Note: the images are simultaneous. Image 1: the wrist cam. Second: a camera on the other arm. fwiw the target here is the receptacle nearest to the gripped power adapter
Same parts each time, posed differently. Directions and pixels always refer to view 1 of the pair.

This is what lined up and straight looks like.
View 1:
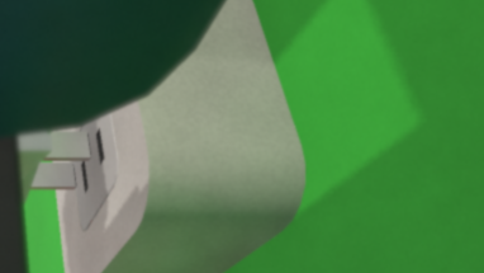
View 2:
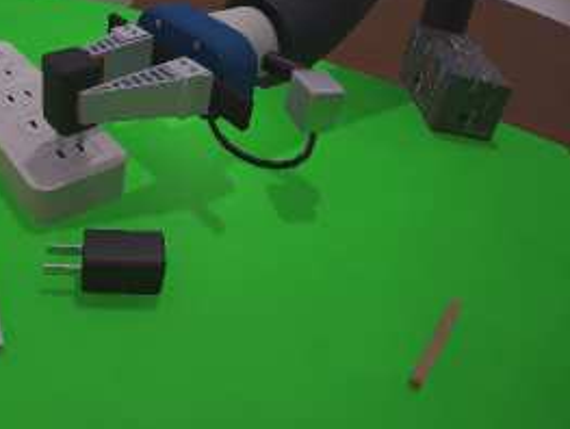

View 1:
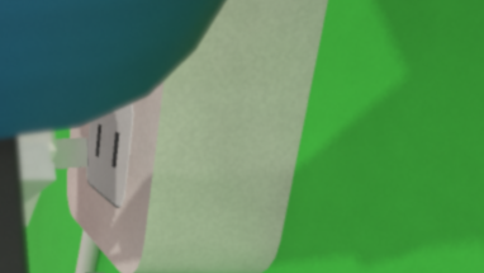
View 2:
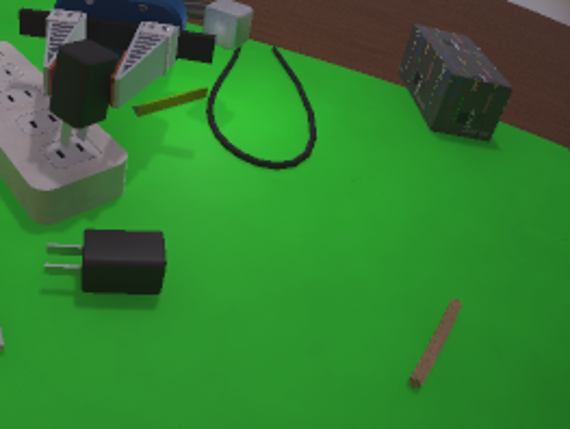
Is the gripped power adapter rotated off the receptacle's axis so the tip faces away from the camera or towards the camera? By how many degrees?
8 degrees away

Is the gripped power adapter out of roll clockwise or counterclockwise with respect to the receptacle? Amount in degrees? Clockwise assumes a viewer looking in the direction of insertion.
13 degrees counterclockwise

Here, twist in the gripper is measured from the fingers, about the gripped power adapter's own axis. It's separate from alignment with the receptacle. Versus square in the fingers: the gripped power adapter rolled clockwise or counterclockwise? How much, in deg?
29 degrees clockwise

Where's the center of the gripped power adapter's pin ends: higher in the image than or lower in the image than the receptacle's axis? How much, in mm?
2.0 mm lower

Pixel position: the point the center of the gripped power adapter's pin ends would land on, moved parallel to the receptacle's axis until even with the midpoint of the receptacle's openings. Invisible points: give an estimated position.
x=106, y=153

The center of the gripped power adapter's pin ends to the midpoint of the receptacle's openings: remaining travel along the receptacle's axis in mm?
6.9 mm

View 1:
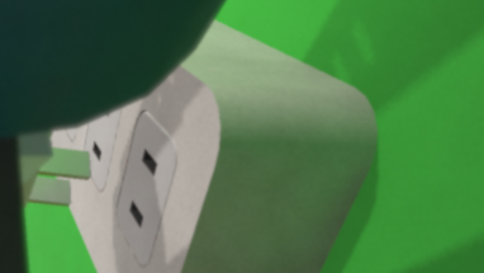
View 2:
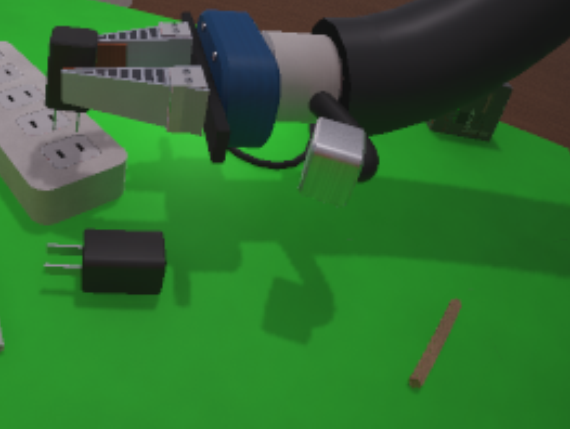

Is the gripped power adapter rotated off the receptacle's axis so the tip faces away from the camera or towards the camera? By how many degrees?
2 degrees away

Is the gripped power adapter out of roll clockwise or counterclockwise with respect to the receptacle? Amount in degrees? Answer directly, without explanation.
34 degrees clockwise

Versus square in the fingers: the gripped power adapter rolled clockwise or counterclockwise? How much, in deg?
0 degrees

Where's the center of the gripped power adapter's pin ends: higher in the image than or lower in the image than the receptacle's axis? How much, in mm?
1.5 mm higher

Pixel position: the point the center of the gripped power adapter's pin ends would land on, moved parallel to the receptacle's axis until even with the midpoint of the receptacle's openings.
x=135, y=181

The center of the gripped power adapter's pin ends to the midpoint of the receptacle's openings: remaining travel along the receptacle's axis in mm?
12.6 mm

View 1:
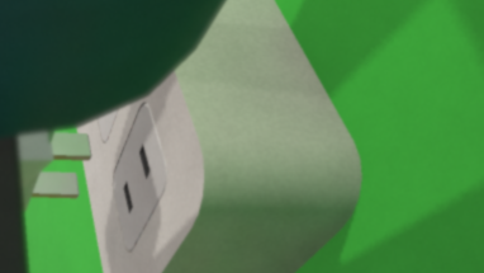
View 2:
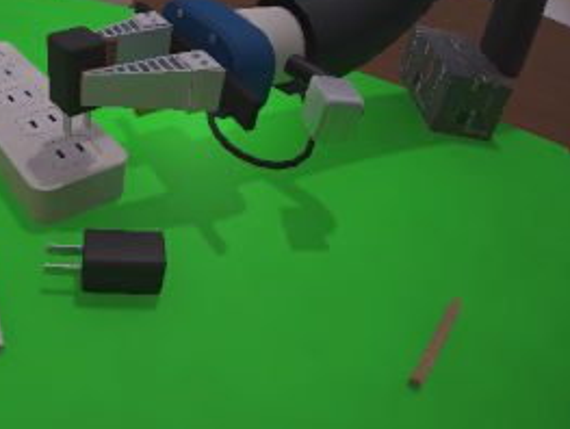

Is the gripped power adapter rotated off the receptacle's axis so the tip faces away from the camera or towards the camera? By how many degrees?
1 degree towards

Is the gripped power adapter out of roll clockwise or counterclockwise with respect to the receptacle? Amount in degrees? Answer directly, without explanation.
1 degree counterclockwise

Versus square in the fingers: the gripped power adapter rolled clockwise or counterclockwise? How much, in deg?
10 degrees counterclockwise

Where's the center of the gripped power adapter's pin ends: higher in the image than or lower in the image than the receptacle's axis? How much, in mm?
2.8 mm higher

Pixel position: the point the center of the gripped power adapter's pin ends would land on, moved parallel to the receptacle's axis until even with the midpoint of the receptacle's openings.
x=141, y=167

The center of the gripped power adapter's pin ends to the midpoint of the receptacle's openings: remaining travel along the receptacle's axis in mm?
12.6 mm
